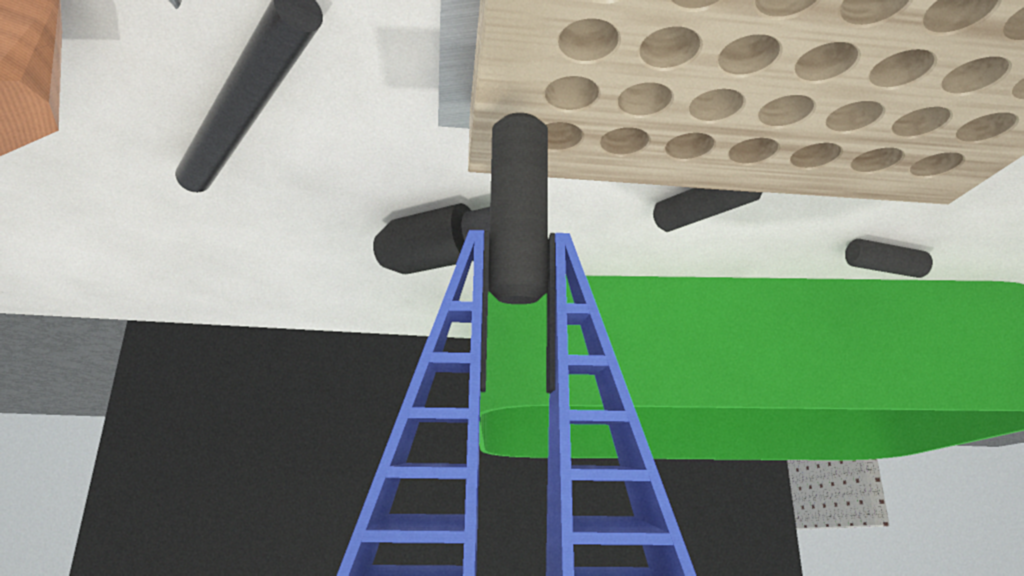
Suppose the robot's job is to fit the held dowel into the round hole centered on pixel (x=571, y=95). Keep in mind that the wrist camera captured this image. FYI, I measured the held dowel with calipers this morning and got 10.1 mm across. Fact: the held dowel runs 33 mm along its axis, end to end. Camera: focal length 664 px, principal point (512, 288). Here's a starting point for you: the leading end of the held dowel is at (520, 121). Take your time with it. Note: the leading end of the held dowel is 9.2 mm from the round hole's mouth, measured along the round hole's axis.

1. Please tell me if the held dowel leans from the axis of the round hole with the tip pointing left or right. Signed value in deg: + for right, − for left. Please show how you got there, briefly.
Tip at (520, 121)
30 mm back along its center line: (518, 283)
If it were straight, that would be at (519, 275)
The difference has a component of 2.4 px left
At about 5.98 px/mm, that's 2.4 / 5.98 = 0.4 mm
Its tail end leans asin(0.4 / 30) = 1° that way, so its tip points right
Answer: 1
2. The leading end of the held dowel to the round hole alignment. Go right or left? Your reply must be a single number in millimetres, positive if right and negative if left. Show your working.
Tip at (520, 121), round hole at (571, 95)
Gap along the axis ≈ 9.2 mm
Pushed straight in, it lands at (520, 79)
Its miss has a component of 51.2 px left
Scale that way ≈ 5.31 px/mm
Offset = 51.2 / 5.31 = 9.6 mm
Answer: 9.6
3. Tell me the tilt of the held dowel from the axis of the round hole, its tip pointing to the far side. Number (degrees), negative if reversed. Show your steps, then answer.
If it were straight, the held dowel would be seen about 55° from end-on
It's seen about 63° from end-on
Its tail end leans 63 - 55 = 8° to the far side, so its tip points to the near side
Answer: -8
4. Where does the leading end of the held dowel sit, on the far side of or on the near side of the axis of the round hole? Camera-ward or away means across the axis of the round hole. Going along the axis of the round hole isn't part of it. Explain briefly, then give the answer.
Tip at (520, 121), round hole at (571, 95)
Gap along the axis ≈ 9.2 mm
Pushed straight in, it lands at (520, 79)
Its miss has a component of 16.7 px to the near side
Scale that way ≈ 3.4 px/mm
Offset = 16.7 / 3.4 = 4.9 mm
Answer: Near side
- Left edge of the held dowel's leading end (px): (501, 121)
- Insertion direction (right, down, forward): [0.01, -0.93, 0.36]
